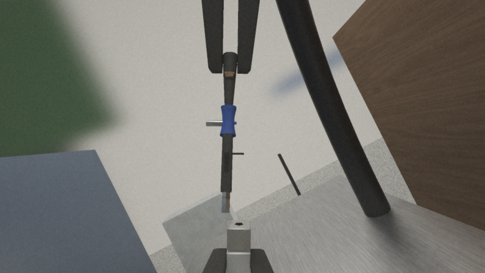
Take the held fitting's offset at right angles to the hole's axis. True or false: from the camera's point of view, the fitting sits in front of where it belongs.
True
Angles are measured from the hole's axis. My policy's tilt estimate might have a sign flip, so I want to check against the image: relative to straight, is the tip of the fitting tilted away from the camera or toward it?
The tip is tilted toward the camera.
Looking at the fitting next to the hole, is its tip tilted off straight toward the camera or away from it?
Its tip is tilted off toward the camera.
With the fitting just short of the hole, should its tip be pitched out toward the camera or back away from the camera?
Back away from the camera
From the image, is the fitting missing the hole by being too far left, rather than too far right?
Yes
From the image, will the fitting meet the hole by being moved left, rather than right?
No
